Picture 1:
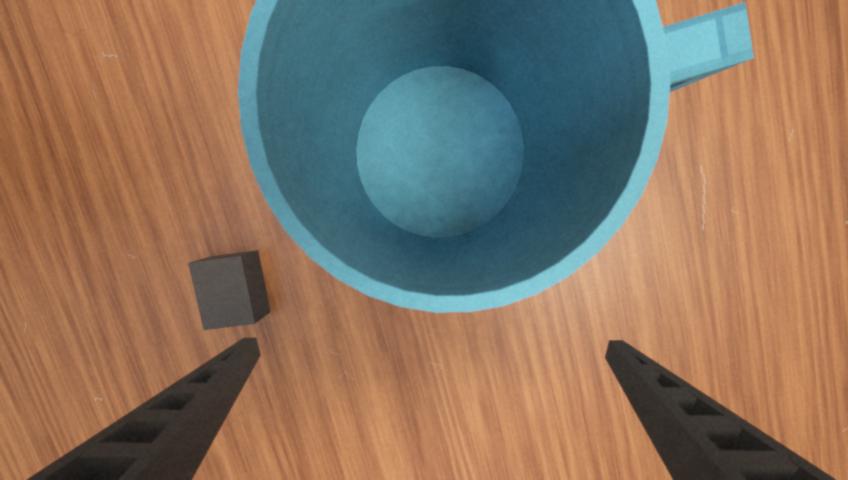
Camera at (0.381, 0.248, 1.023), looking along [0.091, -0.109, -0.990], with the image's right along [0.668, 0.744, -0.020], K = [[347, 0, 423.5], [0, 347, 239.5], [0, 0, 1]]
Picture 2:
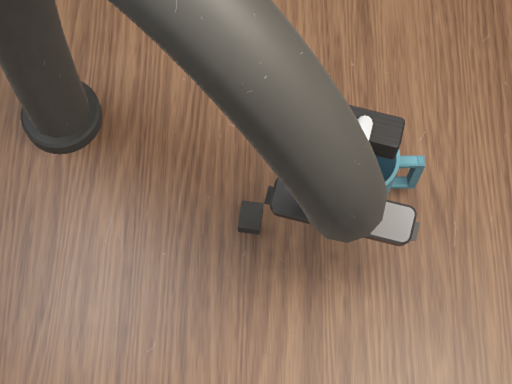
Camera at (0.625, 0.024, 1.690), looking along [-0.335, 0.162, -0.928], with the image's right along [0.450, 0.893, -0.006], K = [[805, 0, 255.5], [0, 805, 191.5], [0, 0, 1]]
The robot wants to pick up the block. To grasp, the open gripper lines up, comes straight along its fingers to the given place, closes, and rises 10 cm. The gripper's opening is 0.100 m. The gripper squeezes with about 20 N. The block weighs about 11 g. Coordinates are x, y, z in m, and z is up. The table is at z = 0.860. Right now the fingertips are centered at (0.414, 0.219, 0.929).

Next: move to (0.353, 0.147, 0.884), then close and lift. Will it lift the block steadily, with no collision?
No

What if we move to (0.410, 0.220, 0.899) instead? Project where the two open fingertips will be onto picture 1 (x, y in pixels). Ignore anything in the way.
(291, 300) and (562, 301)

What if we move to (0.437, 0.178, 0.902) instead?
(262, 421) and (522, 424)

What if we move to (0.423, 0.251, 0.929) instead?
(359, 295) and (719, 297)

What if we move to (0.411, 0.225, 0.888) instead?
(314, 286) and (564, 286)

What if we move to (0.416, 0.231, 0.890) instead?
(331, 286) and (585, 287)

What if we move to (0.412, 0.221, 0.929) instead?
(258, 337) and (608, 339)

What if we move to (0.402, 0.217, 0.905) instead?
(264, 294) and (546, 295)
